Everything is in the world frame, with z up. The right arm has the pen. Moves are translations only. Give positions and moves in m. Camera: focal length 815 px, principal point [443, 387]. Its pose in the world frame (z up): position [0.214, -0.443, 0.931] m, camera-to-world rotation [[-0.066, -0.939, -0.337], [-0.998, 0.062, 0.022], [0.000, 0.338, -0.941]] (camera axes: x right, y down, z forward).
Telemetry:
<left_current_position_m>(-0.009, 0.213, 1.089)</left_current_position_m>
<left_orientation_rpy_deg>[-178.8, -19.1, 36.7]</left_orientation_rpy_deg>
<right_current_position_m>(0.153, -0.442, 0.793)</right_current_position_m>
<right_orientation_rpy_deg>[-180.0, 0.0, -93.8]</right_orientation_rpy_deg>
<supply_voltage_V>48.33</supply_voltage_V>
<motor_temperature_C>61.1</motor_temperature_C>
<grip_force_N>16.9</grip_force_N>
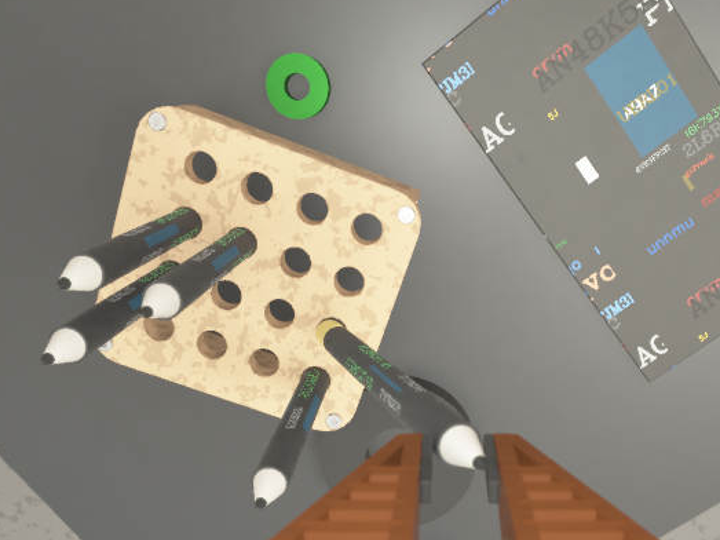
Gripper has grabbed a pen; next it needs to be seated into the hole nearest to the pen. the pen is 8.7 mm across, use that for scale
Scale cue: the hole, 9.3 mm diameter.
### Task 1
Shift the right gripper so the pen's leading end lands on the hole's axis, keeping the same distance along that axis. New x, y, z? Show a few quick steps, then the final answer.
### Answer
Now at (0.153, -0.442, 0.793)
Move by (0.000, -0.001, 0.000)
x: 0.153 + 0.000 = 0.153
y: -0.442 - 0.001 = -0.443
z: 0.793 + 0.000 = 0.793
Final answer: (0.153, -0.443, 0.793)
